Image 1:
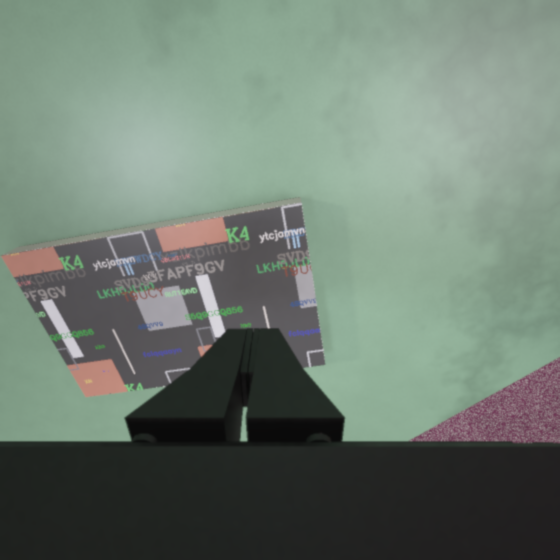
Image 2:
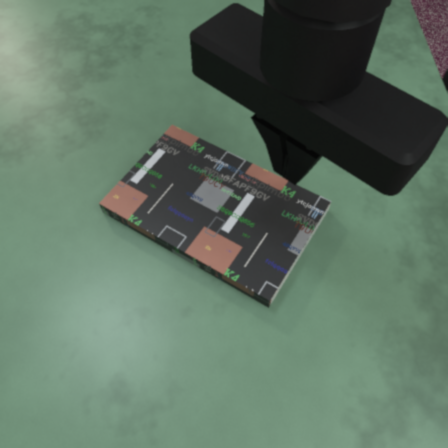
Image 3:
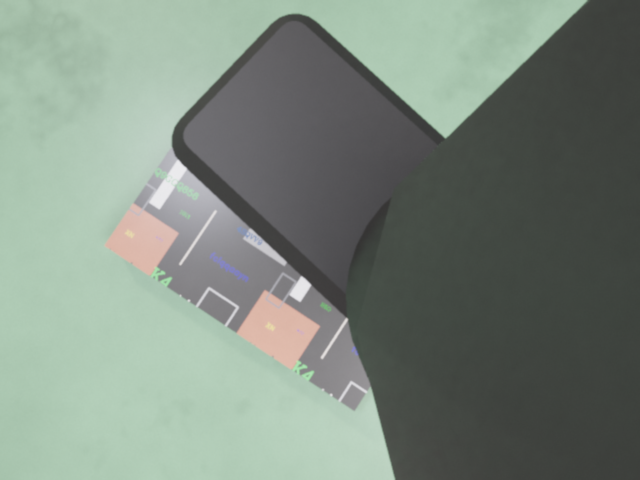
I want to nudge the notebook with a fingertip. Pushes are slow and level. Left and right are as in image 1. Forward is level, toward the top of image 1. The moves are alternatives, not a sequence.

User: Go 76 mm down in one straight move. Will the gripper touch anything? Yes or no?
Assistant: Yes

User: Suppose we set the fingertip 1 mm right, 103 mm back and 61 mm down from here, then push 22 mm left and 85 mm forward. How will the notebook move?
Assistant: It slides, and turns counterclockwise by about 20° (seen from above).

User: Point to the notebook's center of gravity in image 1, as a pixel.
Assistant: (180, 308)

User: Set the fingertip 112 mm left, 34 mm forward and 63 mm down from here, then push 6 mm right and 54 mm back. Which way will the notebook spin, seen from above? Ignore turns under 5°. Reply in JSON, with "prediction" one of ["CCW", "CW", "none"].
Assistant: {"prediction": "CCW"}

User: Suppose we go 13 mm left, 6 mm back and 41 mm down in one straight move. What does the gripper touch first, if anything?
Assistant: Nothing

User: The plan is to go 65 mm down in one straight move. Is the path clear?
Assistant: No

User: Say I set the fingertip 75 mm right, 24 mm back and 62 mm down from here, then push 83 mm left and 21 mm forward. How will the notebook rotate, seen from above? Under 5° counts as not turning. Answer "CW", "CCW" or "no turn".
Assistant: CCW

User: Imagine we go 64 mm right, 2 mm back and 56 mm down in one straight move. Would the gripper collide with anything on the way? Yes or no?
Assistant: No

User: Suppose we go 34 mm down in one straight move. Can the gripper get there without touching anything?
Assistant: Yes
